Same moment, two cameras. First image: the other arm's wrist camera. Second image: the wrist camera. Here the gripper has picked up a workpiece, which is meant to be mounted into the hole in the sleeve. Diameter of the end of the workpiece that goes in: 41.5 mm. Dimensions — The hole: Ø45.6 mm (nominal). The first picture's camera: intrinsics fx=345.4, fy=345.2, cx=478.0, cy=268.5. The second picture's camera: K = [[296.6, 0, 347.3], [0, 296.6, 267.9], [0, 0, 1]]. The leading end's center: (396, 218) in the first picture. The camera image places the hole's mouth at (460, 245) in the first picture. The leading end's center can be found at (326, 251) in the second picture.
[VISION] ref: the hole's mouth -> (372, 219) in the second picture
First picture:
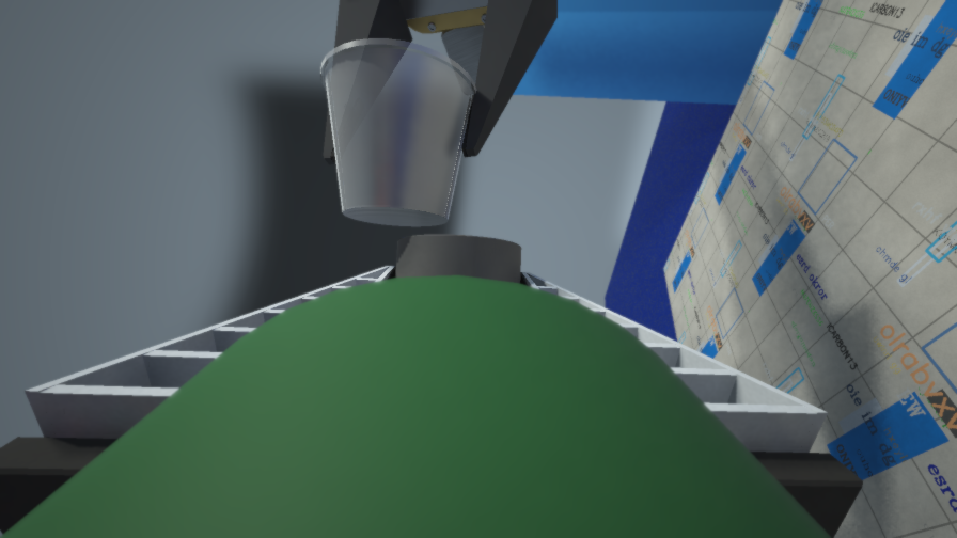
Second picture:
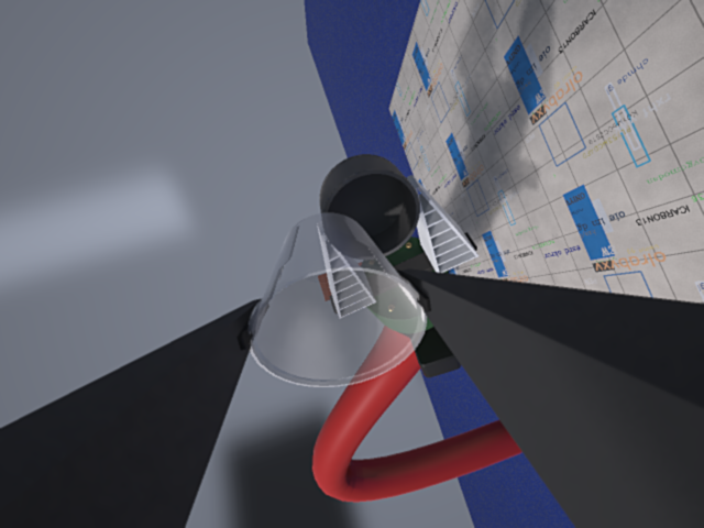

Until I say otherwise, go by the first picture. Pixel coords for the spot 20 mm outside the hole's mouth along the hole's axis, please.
(462, 197)
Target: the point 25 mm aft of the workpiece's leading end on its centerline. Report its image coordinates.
(399, 157)
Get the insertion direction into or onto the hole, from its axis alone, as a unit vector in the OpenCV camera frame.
[-0.04, 1.00, -0.08]
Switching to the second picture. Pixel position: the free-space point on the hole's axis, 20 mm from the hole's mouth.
(381, 239)
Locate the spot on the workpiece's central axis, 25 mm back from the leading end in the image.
(332, 284)
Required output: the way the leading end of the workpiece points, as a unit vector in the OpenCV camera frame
[-0.14, -0.61, 0.78]
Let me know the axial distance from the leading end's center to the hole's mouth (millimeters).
9.9
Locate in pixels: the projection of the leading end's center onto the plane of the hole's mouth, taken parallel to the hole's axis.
(325, 241)
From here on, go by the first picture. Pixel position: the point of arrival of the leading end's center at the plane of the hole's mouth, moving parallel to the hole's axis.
(395, 242)
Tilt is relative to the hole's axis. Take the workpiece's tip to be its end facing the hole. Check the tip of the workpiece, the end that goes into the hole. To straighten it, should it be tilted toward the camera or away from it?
Toward the camera
